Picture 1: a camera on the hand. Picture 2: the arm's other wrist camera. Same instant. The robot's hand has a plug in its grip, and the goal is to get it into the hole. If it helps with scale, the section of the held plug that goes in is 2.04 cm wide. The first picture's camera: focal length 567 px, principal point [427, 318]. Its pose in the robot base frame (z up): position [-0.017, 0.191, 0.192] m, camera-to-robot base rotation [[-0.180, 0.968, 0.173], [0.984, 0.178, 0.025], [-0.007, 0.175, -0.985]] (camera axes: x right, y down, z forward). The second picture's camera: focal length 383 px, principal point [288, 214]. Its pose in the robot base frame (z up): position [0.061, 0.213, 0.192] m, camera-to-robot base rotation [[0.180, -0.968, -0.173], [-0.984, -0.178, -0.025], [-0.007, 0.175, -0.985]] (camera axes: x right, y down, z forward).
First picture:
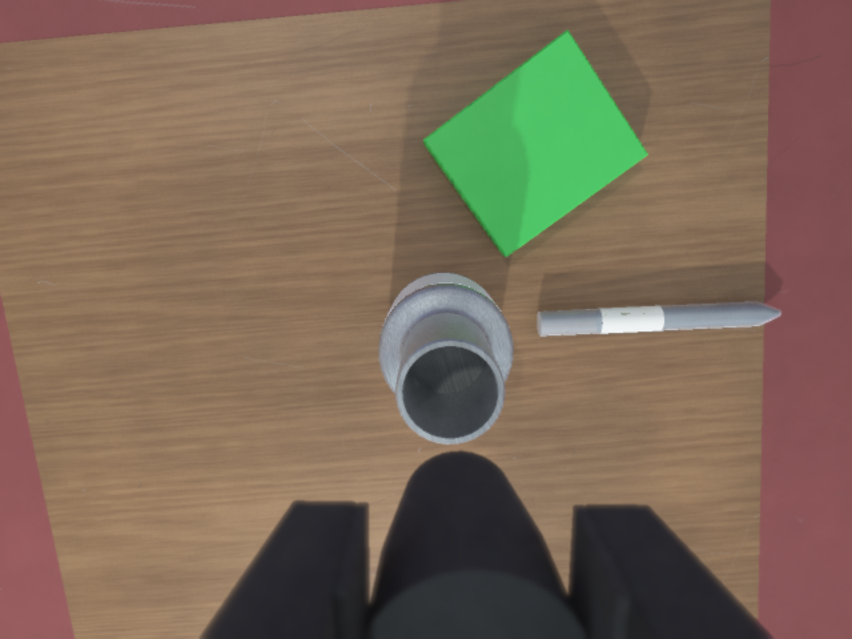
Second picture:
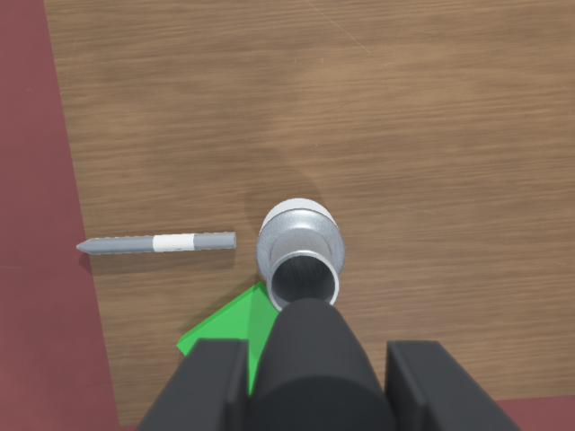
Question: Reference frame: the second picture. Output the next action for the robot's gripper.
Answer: Shift the plug 4 mm away from the viewer. Then slide it straight in.
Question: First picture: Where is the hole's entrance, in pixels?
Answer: [450, 393]
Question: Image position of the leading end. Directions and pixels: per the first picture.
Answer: [458, 502]
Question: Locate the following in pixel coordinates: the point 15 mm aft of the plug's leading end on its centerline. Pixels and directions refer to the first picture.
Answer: [463, 563]
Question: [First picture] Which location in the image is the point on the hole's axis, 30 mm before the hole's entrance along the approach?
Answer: [456, 448]
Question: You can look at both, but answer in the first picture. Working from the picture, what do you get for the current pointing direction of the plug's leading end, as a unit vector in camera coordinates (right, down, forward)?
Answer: [0.01, -0.17, 0.98]
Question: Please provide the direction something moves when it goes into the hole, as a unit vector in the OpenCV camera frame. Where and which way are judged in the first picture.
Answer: [0.01, -0.17, 0.98]
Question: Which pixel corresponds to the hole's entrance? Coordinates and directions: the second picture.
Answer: [303, 286]
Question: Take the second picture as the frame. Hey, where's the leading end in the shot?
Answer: [309, 333]
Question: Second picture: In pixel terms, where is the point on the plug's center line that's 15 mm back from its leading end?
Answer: [313, 373]
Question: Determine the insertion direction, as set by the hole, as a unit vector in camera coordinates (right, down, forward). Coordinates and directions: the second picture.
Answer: [0.01, -0.17, 0.98]
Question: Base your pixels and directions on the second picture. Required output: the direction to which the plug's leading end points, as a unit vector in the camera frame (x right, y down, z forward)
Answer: [0.01, -0.17, 0.98]
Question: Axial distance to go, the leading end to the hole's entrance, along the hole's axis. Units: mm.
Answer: 40 mm
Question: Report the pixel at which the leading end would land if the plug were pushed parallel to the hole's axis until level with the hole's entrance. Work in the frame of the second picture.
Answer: [303, 273]
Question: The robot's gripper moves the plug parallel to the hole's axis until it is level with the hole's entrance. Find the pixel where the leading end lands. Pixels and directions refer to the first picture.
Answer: [449, 411]
